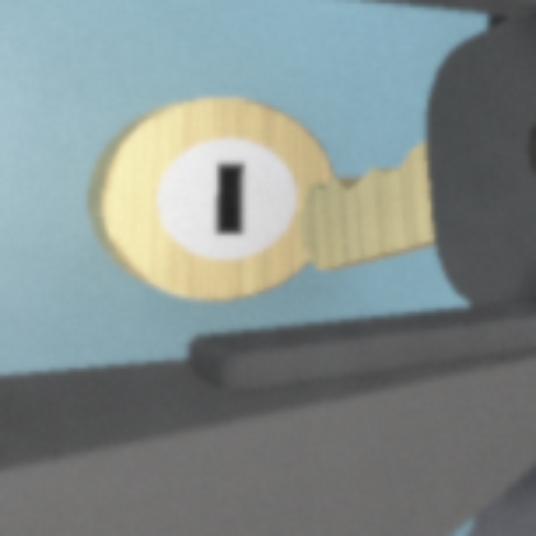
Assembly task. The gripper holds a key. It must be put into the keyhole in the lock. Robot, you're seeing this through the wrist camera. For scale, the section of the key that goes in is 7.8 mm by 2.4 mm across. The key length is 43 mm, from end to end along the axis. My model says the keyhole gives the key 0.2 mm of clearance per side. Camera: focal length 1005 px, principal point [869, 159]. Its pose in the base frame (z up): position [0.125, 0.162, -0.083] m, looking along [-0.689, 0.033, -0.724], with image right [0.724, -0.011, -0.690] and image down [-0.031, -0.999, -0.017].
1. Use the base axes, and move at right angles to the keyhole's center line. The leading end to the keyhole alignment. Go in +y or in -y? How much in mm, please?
+y, 2 mm

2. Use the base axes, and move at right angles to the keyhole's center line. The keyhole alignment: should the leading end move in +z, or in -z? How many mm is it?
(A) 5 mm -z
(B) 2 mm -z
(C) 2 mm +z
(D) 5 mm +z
B

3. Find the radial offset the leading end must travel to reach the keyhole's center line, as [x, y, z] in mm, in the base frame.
[0.1, 1.8, -1.9]

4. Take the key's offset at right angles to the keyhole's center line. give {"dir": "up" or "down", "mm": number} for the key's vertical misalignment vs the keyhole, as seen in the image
{"dir": "down", "mm": 2}

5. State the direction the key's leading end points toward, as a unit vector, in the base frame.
[-0.98, -0.15, 0.08]

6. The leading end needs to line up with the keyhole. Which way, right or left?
Right

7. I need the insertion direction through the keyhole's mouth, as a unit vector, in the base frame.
[-1.00, 0.03, 0.00]

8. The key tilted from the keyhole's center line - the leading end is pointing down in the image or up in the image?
Down

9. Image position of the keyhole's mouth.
[230, 199]

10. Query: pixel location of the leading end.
[313, 230]

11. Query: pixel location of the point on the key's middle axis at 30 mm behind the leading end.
[494, 172]

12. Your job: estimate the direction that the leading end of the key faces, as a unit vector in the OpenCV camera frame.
[-0.77, 0.18, 0.61]

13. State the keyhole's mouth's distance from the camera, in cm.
13.7 cm

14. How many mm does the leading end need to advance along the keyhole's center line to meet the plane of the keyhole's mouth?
Hard to tell when looking along the axis: probably 26 to 41 mm. A look from the side would help.

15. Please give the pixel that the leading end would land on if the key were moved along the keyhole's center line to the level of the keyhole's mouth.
[210, 215]

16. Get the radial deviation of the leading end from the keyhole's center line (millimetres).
3 mm
